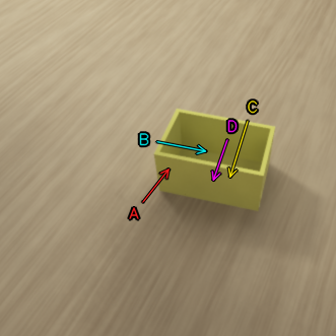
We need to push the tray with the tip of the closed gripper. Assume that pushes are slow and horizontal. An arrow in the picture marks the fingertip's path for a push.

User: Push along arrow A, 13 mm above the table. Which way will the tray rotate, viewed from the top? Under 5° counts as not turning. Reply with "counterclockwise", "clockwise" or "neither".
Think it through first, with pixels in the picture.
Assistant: The push goes from [142, 202] to [168, 169].
In the picture, it goes mostly up.
The center of mass is at [216, 162]. Projected to the push's height, it's at [216, 168].
The push's line passes left of the center of mass.
Pushing up, left of the center of mass, turns it clockwise.
Answer: clockwise
